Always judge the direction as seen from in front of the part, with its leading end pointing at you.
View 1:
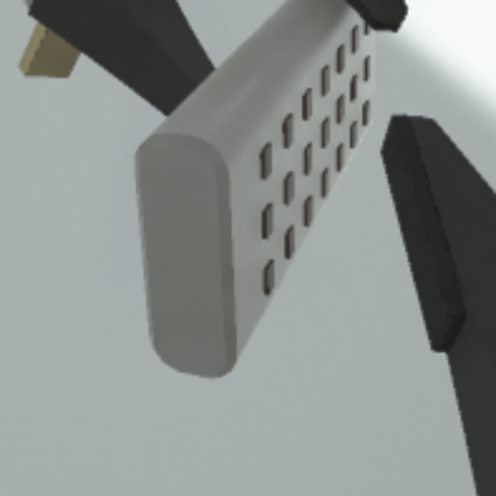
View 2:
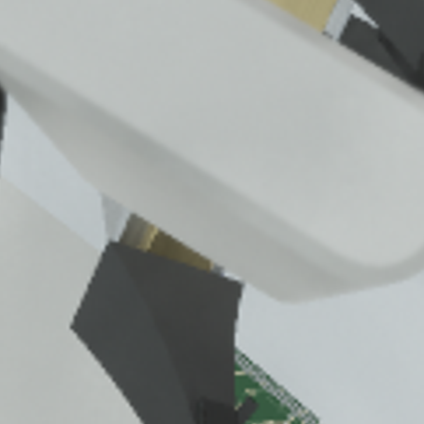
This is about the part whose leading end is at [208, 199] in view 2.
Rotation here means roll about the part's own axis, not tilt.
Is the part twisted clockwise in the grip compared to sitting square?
no
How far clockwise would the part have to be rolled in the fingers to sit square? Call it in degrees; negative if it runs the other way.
32
